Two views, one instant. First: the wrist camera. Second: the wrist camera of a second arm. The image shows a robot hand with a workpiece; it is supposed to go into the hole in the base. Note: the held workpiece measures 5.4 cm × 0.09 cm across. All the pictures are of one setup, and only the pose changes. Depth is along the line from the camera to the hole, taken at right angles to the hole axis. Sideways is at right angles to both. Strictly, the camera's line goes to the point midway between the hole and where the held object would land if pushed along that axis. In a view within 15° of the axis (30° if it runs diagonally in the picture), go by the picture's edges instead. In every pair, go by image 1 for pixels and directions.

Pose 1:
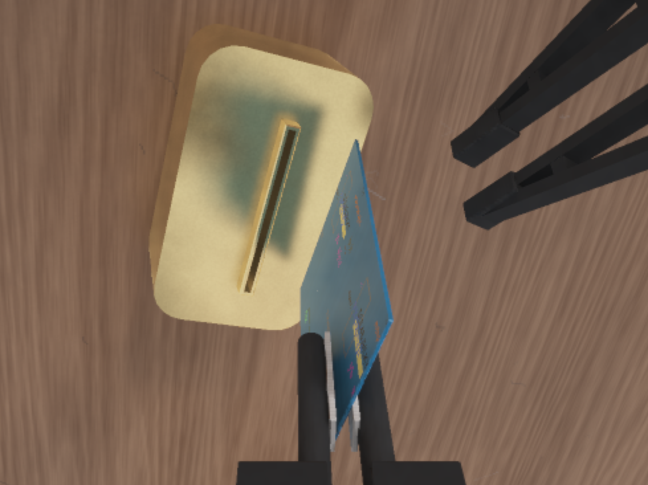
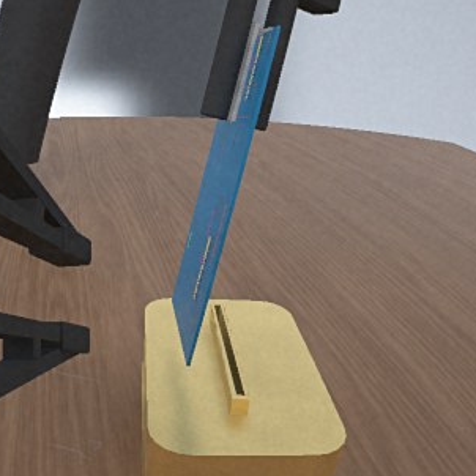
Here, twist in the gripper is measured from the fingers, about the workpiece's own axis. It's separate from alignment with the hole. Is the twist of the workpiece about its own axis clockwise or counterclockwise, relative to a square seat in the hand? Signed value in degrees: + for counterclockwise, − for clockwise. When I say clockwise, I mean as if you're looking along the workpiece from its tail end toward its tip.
-16.6
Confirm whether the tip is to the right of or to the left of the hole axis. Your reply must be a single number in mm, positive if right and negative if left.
15
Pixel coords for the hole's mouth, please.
x=268, y=216
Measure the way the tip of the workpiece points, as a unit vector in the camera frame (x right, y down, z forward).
[0.00, -0.59, 0.81]

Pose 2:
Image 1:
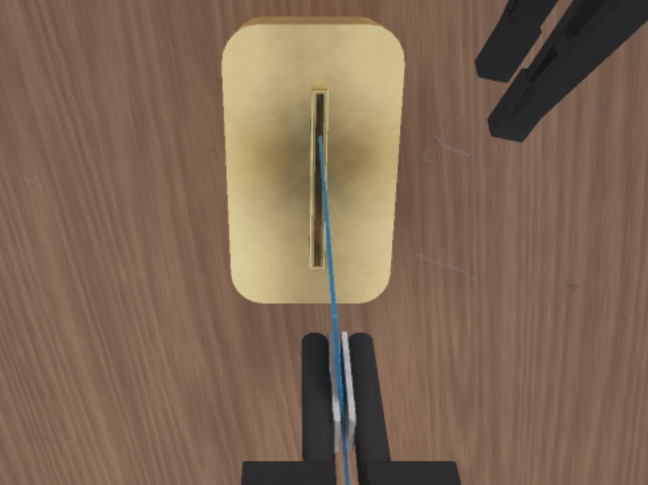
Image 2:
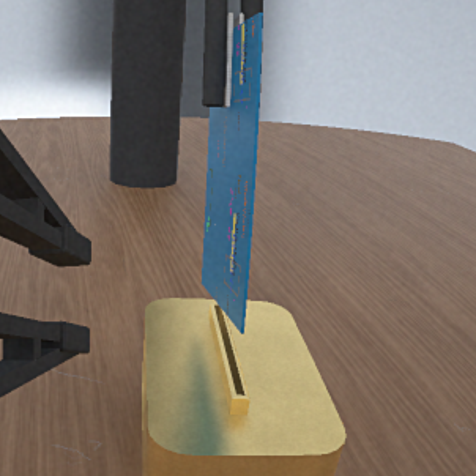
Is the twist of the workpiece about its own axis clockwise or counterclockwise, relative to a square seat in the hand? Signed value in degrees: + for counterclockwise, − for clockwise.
5.6
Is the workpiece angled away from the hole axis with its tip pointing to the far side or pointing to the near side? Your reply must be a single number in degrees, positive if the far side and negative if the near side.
-9.4
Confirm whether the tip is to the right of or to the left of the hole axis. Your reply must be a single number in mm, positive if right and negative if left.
1
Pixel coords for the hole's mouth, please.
x=318, y=184
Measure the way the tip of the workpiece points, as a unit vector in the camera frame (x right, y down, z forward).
[0.00, -0.59, 0.81]

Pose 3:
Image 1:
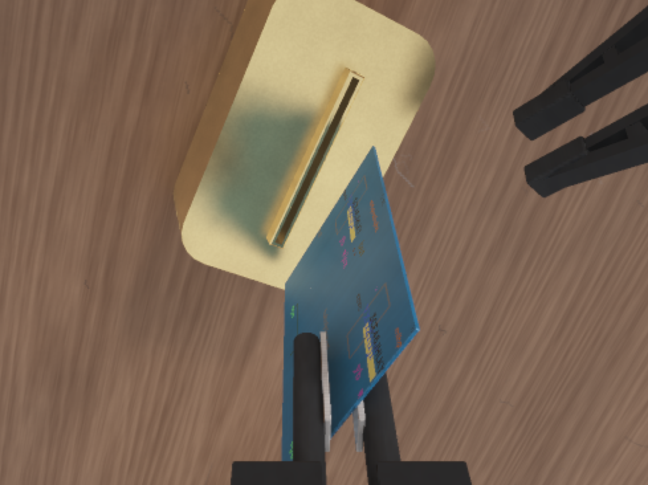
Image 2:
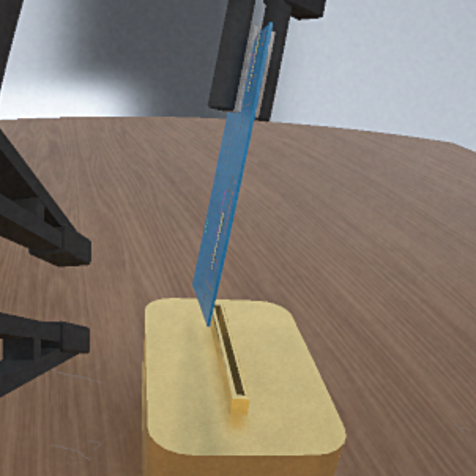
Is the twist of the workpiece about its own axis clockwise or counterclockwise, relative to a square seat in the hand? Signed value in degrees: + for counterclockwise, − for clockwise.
-28.2
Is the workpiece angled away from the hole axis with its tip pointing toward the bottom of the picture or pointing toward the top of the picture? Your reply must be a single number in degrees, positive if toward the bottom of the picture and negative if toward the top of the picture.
-6.5
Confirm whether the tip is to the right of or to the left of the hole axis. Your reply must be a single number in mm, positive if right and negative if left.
2
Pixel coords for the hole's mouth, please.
x=315, y=165
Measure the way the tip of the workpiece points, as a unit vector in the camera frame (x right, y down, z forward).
[0.00, -0.59, 0.81]
